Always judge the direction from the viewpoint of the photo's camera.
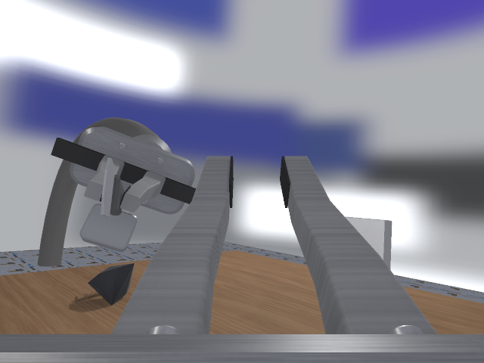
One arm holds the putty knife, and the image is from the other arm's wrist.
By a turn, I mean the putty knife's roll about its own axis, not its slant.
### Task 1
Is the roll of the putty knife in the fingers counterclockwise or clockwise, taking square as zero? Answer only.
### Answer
Counterclockwise
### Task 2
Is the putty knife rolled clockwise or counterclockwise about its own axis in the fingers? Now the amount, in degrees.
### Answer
15.7° counterclockwise
